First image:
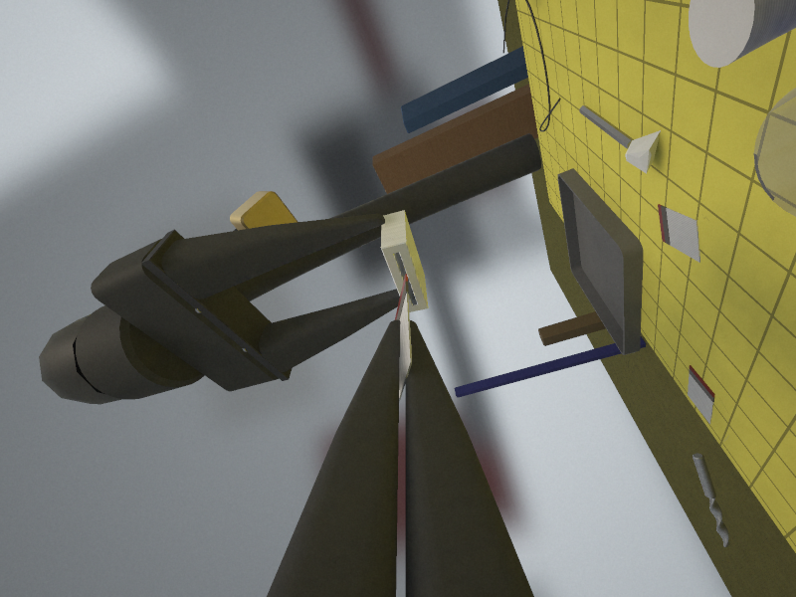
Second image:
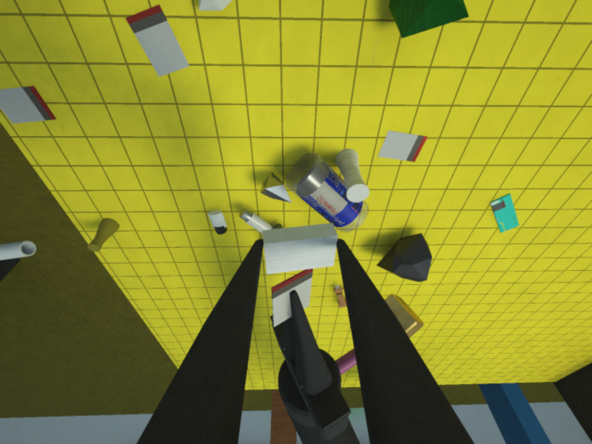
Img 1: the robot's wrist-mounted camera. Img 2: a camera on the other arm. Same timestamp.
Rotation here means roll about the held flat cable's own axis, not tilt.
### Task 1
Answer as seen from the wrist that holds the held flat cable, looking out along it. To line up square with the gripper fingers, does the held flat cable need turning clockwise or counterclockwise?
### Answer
Counterclockwise

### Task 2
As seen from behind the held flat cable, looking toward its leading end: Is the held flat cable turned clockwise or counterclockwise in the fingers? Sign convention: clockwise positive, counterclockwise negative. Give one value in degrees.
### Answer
8

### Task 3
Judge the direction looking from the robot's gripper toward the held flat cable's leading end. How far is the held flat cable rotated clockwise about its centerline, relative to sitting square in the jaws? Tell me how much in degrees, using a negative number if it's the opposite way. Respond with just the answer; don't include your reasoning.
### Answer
8
